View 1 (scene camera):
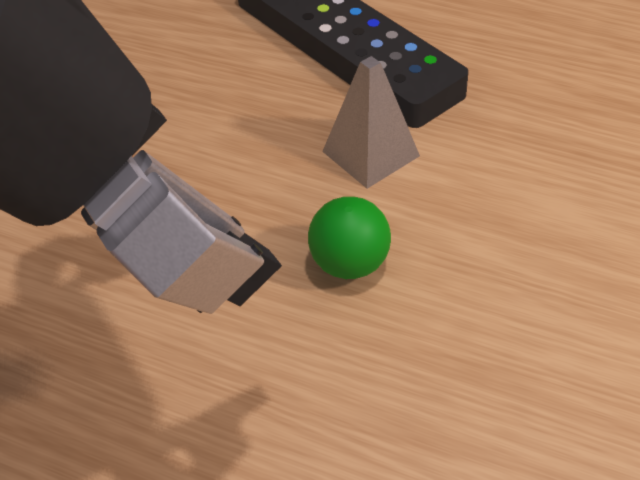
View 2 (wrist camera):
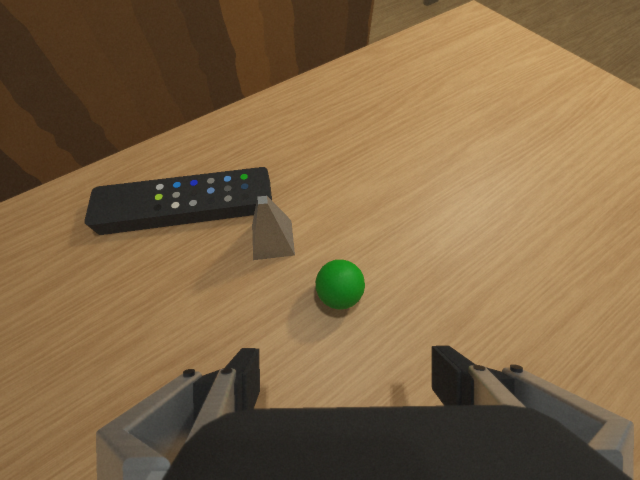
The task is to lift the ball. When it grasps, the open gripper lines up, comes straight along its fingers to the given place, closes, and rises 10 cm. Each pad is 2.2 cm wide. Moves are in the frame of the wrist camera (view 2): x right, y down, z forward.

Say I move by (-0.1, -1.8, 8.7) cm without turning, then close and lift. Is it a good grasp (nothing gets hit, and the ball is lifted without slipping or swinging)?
Yes.

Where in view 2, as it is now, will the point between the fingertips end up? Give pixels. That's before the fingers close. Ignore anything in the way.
(334, 300)
